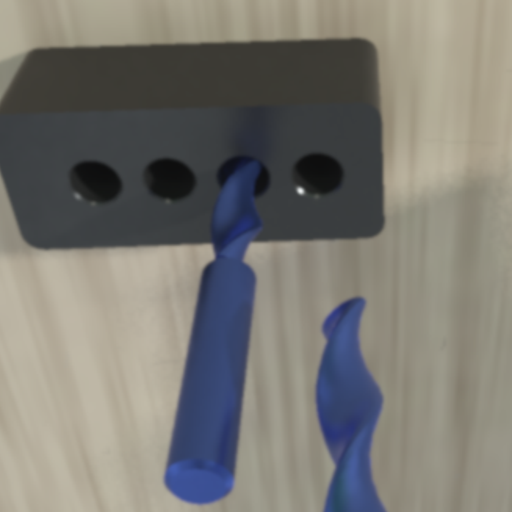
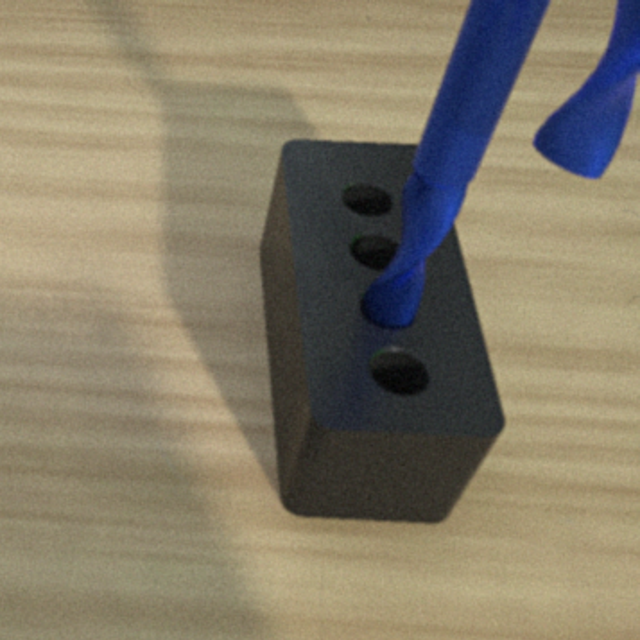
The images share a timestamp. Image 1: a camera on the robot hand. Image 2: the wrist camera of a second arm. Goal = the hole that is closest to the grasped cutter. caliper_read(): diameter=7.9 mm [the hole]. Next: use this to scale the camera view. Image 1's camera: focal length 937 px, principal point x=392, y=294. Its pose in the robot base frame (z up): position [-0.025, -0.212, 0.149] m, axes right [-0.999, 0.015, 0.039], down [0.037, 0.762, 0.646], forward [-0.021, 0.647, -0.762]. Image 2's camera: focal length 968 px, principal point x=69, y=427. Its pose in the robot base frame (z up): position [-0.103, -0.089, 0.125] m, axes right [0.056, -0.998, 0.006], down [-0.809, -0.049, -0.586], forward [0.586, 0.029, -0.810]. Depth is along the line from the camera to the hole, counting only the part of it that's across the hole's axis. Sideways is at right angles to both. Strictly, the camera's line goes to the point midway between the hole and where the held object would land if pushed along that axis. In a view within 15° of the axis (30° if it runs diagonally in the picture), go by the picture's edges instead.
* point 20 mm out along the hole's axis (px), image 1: x=314, y=252
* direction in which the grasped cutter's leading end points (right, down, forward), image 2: [-0.01, 0.55, 0.84]
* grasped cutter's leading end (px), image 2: x=566, y=158
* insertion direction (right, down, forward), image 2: [-0.01, 0.59, 0.81]
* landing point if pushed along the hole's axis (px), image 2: x=442, y=398
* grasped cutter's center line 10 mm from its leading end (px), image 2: x=613, y=74
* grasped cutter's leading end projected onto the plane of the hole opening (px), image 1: x=343, y=147

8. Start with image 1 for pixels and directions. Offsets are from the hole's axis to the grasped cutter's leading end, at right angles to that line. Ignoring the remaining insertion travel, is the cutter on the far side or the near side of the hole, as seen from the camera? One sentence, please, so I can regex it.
It is on the near side.

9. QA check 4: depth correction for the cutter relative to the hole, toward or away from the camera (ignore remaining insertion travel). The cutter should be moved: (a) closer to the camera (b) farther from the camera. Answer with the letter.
b

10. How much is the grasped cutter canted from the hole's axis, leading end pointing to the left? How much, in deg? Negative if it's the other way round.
2.8

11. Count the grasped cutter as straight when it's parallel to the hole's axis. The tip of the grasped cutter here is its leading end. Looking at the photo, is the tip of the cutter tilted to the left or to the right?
To the left.

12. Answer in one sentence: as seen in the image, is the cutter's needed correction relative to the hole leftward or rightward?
Its needed correction is leftward.
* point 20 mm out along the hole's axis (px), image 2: x=447, y=265
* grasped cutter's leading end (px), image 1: x=343, y=316
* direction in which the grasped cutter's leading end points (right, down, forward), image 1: [-0.09, -0.64, 0.76]
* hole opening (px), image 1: x=317, y=175
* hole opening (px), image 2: x=400, y=371

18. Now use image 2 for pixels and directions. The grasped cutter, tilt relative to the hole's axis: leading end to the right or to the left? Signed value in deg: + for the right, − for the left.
-1.4

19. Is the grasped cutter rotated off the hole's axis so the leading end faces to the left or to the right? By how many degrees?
left, 1.4°
